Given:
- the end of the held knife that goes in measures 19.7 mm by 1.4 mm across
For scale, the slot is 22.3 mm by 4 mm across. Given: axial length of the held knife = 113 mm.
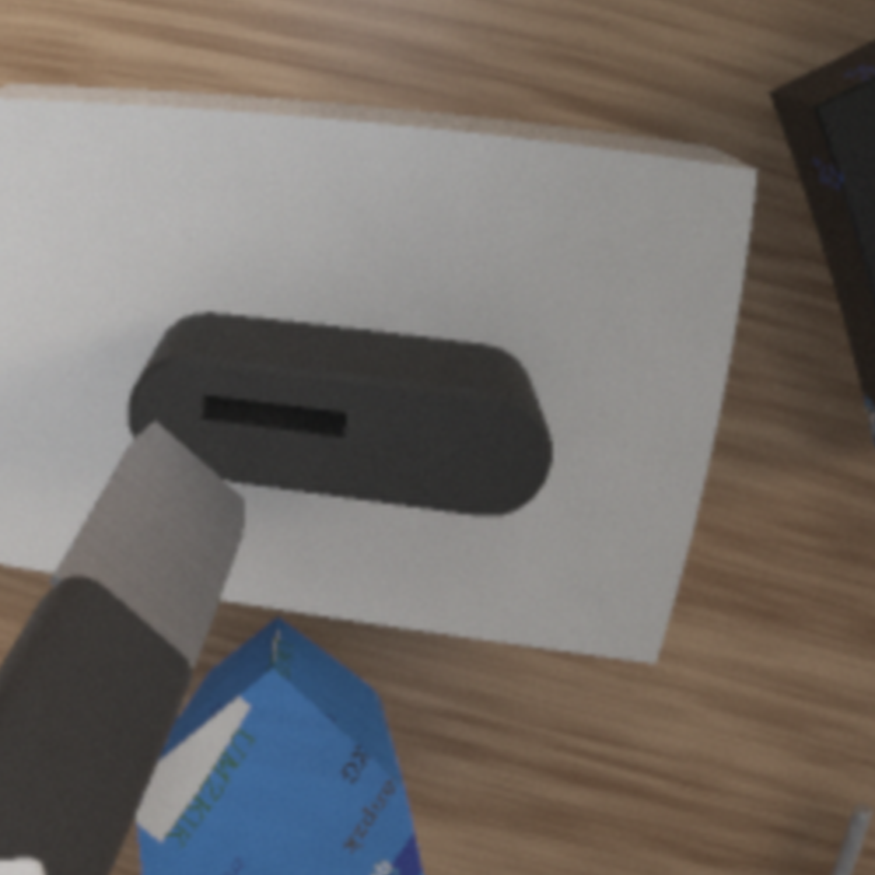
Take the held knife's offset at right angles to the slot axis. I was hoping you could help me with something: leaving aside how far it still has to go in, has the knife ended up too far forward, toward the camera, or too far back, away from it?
back
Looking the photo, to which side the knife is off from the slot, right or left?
Left
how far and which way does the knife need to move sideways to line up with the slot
8.5 mm right
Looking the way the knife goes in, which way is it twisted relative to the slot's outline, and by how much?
Clockwise, 36°
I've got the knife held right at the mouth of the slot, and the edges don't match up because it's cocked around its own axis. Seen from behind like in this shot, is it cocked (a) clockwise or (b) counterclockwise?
a
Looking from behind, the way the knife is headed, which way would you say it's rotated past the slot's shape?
Clockwise.
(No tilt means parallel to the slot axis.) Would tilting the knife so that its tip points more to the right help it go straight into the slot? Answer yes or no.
no
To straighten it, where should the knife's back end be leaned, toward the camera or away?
It should be leaned toward the camera.
